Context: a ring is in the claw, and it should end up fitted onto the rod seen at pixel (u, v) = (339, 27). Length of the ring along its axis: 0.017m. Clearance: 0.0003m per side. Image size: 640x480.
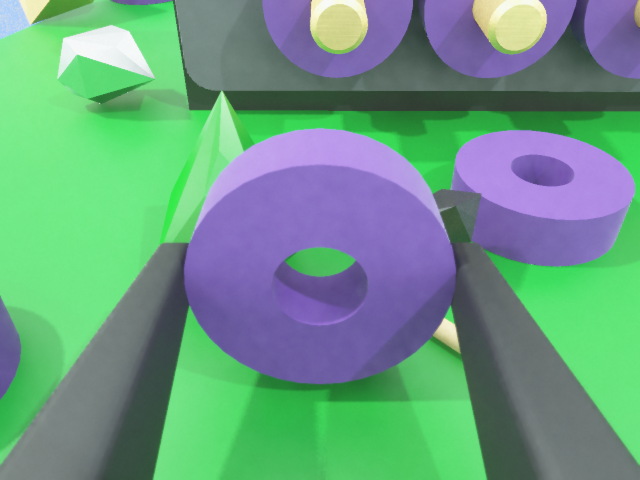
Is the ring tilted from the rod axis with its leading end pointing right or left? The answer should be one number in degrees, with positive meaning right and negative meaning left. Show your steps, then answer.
Leading end at (320, 241)
10 mm back along its center line: (319, 267)
If it were straight, that would be at (319, 271)
The difference has a component of 0.4 px right
At about 4.82 px/mm, that's 0.4 / 4.82 = 0.1 mm
Its tail end leans asin(0.1 / 10) = 1° that way, so its leading end points left
Final answer: -1
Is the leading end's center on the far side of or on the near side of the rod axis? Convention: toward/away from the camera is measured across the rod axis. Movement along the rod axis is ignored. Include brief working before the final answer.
Leading end at (320, 241), rod at (339, 27)
Gap along the axis ≈ 85.6 mm
Pushed straight on, it lands at (321, 86)
Its miss has a component of 58.1 px to the far side
Scale that way ≈ 2.99 px/mm
Offset = 58.1 / 2.99 = 19.4 mm
Final answer: Far side
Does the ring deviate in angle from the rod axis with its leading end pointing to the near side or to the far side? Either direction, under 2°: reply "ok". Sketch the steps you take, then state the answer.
If it were straight, the ring would be seen about 38° from end-on
It's seen about 32° from end-on
Its tail end leans 38 - 32 = 6° to the near side, so its leading end points to the far side
Final answer: Far side
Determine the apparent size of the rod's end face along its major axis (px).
46
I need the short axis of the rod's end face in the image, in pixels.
45
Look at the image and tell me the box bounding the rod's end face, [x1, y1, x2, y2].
[316, 4, 361, 49]
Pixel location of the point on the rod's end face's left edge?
(316, 28)
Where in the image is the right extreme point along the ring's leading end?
(439, 238)
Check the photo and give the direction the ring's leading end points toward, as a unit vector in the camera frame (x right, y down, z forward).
[0.00, -0.53, 0.85]
